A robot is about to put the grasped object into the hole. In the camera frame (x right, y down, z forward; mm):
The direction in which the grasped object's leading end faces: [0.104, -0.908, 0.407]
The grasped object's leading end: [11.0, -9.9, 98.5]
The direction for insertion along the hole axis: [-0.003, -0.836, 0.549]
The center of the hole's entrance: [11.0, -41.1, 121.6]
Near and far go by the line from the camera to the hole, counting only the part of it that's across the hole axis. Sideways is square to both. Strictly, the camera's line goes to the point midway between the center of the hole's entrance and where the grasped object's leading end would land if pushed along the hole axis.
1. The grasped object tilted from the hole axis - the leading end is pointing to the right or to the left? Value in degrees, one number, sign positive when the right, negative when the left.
7
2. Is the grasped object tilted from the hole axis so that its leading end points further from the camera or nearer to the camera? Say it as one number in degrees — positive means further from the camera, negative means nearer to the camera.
-8
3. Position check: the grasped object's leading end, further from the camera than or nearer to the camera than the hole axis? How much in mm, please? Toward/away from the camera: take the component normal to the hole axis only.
2.1 mm nearer
